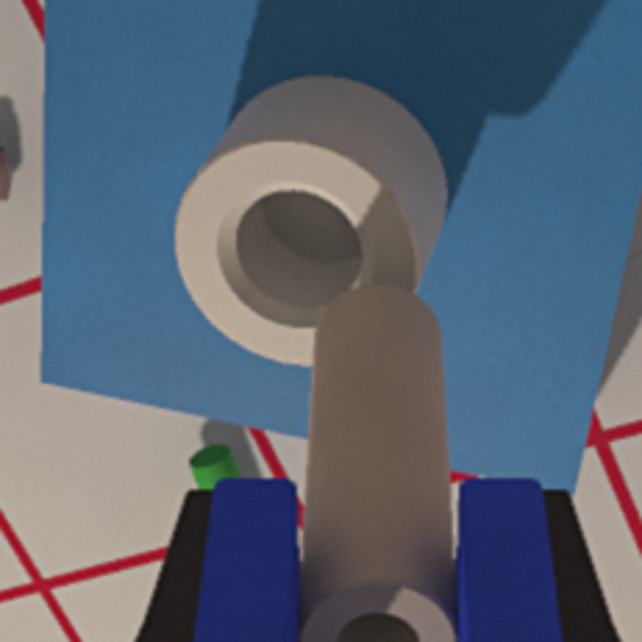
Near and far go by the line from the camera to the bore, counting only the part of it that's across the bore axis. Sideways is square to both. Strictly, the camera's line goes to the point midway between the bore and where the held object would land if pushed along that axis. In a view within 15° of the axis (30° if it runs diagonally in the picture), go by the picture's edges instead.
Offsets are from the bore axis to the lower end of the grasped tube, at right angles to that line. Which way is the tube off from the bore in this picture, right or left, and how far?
Right, 13.1 mm

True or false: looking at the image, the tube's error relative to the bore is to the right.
True

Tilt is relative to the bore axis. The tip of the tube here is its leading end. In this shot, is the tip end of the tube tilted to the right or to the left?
It's tilted to the left.

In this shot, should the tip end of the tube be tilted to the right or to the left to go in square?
It should be tilted to the right.

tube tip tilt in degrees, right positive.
-11

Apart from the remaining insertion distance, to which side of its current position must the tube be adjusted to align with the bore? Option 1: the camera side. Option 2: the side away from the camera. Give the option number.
1
